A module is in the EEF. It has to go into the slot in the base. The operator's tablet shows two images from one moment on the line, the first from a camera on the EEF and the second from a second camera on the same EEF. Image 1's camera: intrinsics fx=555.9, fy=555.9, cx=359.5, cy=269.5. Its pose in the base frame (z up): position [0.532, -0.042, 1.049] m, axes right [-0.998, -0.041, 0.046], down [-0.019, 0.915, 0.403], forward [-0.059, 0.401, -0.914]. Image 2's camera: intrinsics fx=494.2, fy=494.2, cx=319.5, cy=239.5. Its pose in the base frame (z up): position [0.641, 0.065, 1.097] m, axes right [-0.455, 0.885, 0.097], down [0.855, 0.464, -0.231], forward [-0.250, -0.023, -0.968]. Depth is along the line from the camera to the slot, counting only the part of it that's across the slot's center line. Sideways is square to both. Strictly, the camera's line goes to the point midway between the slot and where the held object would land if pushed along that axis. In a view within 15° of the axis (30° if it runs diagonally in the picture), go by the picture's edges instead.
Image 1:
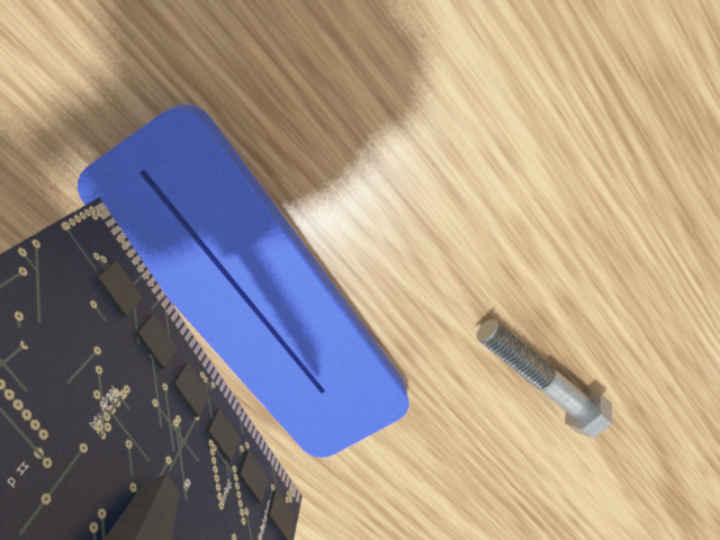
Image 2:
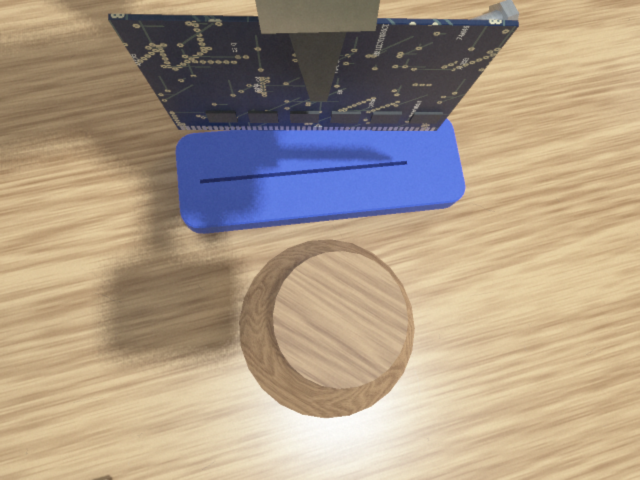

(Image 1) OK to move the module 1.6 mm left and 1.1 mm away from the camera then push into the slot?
No. That move goes the wrong way. Swing the module's back end 5 degrees right, pivoting on its leading end. Turn it 6 degrees counterclockwise, as seen from its back end. Move the module 1.6 mm right and 1.1 mm away from the camera. Then slide it straight in.

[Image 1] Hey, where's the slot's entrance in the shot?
(241, 292)

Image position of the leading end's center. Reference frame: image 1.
(210, 364)

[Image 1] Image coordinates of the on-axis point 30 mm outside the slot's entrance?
(225, 340)

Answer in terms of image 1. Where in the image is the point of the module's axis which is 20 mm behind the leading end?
(182, 414)

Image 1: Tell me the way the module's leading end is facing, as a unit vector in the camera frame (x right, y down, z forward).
[0.06, -0.40, 0.92]

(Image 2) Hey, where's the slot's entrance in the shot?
(306, 171)

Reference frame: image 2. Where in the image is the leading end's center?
(309, 128)

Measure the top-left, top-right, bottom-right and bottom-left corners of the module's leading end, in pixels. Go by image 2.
(185, 125), (429, 127), (430, 131), (185, 130)

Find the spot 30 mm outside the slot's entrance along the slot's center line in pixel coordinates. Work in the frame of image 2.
(311, 144)

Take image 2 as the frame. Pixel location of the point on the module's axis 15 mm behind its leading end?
(310, 112)

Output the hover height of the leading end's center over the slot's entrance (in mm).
44.6

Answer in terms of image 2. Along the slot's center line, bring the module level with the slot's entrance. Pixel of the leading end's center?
(301, 172)

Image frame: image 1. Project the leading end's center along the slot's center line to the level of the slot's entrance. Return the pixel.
(237, 288)

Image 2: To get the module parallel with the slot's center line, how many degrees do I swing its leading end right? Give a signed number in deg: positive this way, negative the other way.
-2

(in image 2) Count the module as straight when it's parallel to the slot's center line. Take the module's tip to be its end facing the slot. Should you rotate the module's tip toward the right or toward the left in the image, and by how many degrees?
Toward the left, 2°
